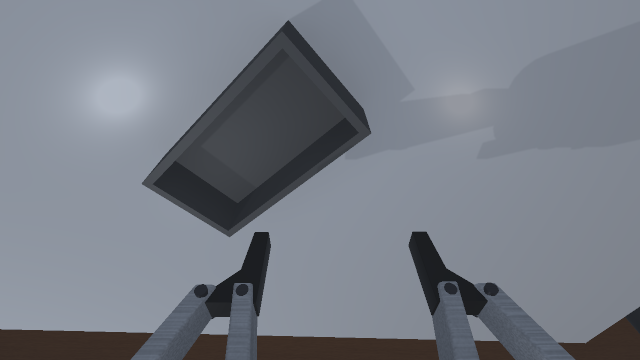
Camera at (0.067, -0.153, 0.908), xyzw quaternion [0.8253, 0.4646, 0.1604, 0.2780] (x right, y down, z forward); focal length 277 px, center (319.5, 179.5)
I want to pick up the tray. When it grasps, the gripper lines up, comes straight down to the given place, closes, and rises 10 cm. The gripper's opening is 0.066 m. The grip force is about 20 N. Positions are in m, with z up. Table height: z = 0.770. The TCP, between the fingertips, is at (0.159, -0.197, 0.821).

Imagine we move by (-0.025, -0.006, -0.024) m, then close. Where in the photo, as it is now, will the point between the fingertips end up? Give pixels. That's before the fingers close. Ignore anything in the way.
(302, 177)

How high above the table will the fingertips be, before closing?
0.027 m

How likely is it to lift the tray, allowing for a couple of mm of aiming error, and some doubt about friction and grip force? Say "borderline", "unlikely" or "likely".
borderline

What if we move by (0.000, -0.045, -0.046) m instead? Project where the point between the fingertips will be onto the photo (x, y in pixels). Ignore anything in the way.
(274, 208)

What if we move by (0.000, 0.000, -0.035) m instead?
(336, 191)
